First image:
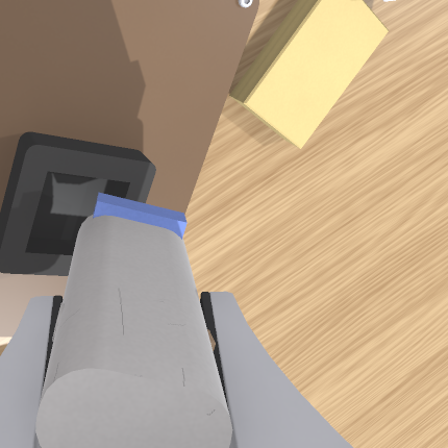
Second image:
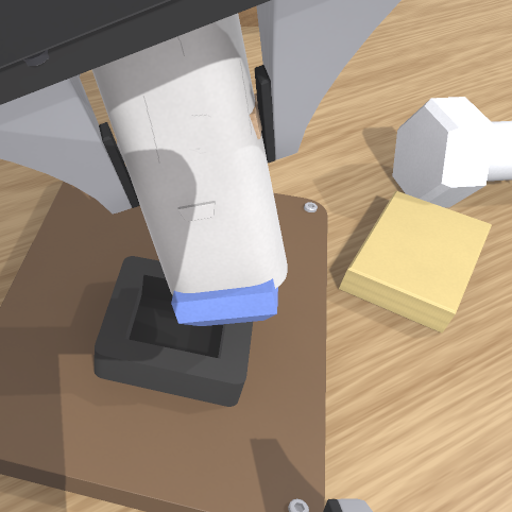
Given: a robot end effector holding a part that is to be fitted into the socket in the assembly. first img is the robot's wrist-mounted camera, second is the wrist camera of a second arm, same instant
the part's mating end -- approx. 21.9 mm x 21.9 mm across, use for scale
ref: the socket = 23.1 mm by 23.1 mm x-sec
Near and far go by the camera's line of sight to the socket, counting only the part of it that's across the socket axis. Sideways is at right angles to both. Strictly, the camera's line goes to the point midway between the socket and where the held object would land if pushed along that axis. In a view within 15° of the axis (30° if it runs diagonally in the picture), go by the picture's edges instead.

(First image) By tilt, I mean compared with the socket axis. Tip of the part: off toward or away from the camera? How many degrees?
Away, 18°
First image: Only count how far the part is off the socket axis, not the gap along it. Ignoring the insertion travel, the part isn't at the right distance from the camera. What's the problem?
It's too far from the camera.
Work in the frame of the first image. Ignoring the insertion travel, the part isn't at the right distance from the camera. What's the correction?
Bring it closer to the camera.
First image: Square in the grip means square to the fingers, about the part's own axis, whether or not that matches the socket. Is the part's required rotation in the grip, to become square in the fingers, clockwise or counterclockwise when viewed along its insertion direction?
Counterclockwise
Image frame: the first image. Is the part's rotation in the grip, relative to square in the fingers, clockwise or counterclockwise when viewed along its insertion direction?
Clockwise
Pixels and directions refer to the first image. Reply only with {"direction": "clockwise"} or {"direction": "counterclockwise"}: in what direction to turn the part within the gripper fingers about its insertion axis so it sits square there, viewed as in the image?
{"direction": "counterclockwise"}
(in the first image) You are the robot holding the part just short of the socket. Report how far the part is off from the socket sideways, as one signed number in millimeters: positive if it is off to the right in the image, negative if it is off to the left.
+8.8 mm
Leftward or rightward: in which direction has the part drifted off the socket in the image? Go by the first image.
Rightward
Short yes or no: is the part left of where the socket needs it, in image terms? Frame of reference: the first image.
No
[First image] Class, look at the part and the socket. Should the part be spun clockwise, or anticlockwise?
clockwise
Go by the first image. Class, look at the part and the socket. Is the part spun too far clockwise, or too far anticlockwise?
anticlockwise
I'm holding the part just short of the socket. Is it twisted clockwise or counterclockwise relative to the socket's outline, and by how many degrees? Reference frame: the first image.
Counterclockwise, 2 degrees.
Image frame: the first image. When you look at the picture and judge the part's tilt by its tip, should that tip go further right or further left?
The tip should go further left.
